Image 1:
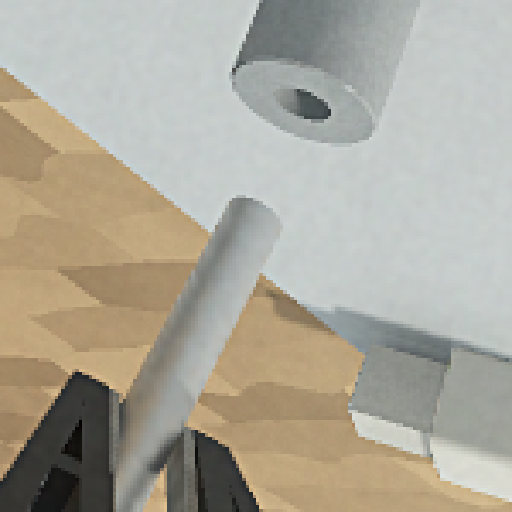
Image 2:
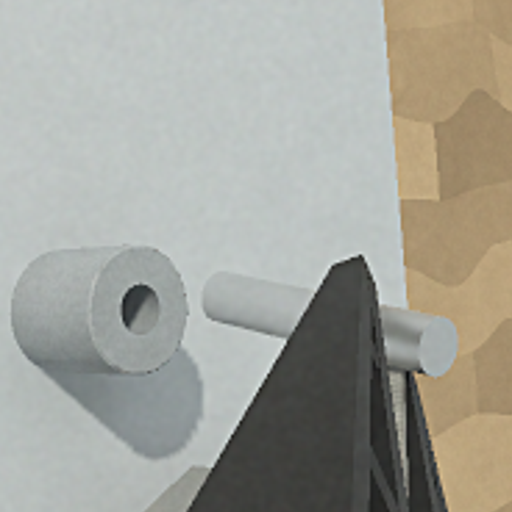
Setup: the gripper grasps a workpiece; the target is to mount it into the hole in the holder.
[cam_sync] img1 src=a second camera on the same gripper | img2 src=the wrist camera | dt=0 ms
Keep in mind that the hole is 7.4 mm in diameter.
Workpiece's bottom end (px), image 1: (255, 216)
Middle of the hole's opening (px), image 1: (302, 104)
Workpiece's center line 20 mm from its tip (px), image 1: (181, 359)
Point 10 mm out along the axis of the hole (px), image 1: (275, 175)
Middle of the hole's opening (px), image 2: (140, 309)
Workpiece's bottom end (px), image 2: (220, 296)
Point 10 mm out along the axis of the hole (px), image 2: (185, 309)
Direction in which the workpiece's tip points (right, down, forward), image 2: [-0.67, -0.03, 0.74]
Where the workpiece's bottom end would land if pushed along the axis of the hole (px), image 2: (154, 297)
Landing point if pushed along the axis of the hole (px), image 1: (294, 112)
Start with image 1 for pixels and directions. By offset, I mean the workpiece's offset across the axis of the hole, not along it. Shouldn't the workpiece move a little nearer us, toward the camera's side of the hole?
Yes
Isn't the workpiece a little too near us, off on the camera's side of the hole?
No
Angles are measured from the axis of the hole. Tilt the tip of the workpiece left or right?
Left
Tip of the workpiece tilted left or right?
Right
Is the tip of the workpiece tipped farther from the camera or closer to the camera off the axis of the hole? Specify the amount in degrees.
8 deg farther
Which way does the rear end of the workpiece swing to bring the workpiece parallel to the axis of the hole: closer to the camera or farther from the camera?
Farther
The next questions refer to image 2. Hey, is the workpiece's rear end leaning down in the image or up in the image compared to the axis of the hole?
Down
